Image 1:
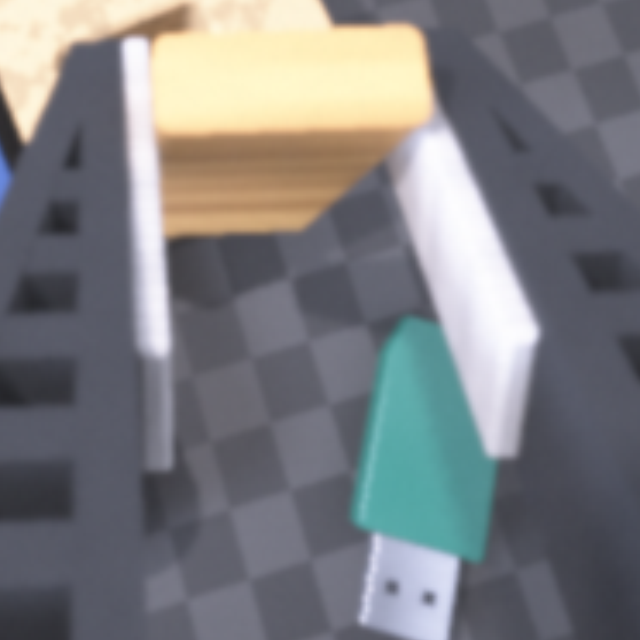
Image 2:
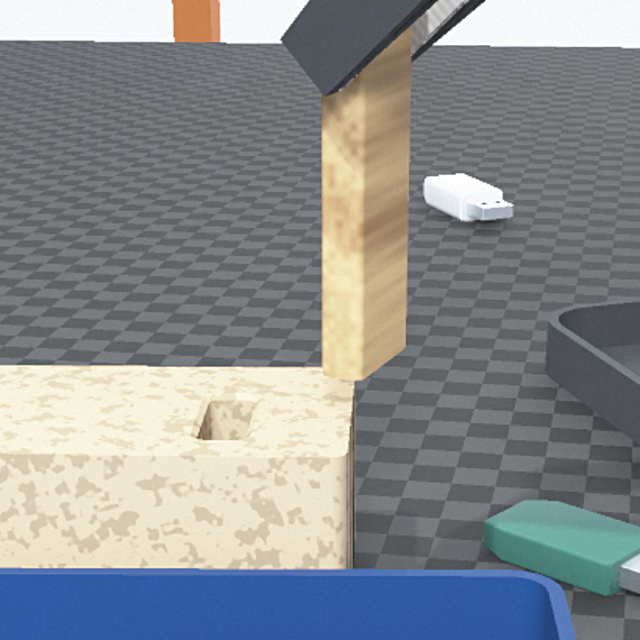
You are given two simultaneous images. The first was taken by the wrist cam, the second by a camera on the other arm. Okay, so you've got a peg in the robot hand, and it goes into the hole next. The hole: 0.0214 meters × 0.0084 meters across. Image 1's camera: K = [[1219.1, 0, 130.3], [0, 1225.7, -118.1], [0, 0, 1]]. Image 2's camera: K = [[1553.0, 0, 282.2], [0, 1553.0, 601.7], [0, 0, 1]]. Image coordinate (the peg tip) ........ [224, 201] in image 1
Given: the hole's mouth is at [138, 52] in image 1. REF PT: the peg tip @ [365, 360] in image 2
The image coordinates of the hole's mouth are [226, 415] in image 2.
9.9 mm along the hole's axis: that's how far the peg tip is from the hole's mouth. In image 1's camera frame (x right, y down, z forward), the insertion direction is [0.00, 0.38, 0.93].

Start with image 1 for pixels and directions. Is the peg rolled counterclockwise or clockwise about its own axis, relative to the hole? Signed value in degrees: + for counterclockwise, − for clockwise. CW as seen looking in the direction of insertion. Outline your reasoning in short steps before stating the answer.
Across its tip, its midline runs from [143, 204] to [306, 198]
Matched to the hole, that would run from [150, 235] to [297, 168]
So it's rolled about 22° clockwise
=> -22
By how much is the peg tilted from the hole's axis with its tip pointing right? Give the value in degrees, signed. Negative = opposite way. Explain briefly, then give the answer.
Tip at [224, 201]
50 mm back along its center line: [266, 123]
If it were straight, that would be at [266, 123]
The difference has a component of 0.0 px left
At about 11.38 px/mm, that's 0.0 / 11.38 = 0.0 mm
Its back end leans asin(0.0 / 50) = 0° that way
=> 0
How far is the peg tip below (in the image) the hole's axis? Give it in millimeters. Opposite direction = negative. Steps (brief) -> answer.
Tip at [224, 201], hole at [138, 52]
Gap along the axis ≈ 9.9 mm
Pushed straight in, it lands at [219, 211]
Its miss has a component of 159.6 px down in the image
Scale that way ≈ 7.37 px/mm
Offset = 159.6 / 7.37 = 21.7 mm
=> 21.7
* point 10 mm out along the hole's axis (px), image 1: [139, 33]
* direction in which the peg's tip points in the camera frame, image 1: [0.00, 0.38, 0.93]
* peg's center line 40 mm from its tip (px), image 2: [367, 119]
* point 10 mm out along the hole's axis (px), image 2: [224, 360]
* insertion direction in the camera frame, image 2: [0.02, 0.89, 0.45]
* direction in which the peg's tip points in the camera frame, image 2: [0.02, 0.89, 0.45]
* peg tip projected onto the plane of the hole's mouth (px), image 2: [364, 414]
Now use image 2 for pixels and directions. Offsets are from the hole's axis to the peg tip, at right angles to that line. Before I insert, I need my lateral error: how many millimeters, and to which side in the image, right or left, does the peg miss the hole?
24.2 mm, right
